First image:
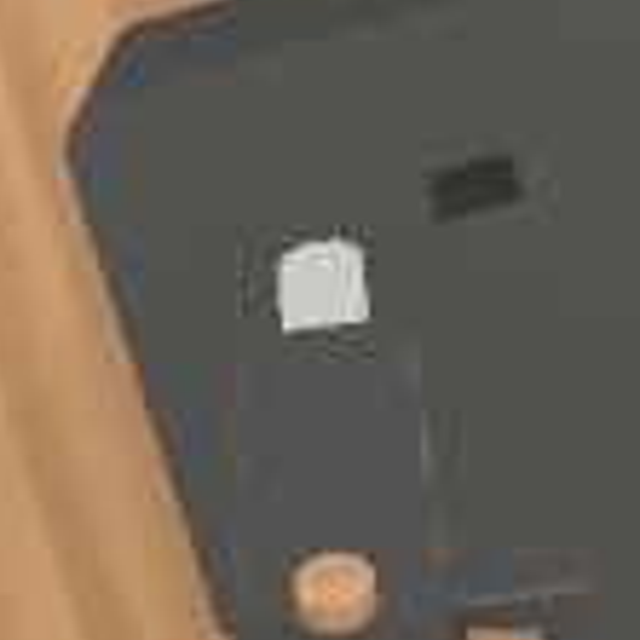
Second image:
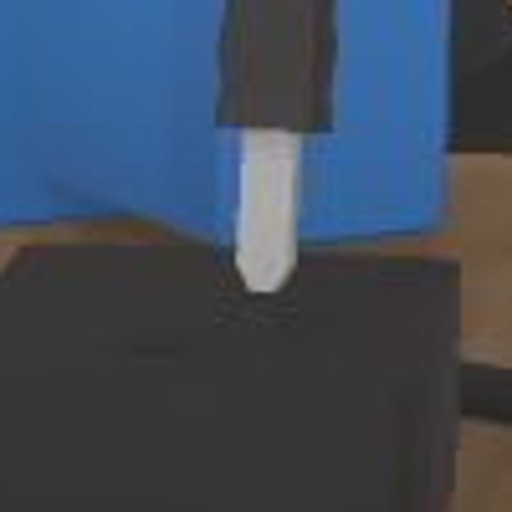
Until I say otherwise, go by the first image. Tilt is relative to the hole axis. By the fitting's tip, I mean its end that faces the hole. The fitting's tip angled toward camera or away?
toward
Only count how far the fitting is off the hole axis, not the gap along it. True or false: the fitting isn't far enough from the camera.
False
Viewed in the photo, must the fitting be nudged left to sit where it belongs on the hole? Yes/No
No
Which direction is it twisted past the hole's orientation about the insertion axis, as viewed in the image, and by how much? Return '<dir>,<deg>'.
clockwise,9
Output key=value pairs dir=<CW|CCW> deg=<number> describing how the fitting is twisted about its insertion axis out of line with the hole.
dir=CW deg=9
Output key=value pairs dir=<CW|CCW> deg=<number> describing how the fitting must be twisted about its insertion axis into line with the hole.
dir=CCW deg=9
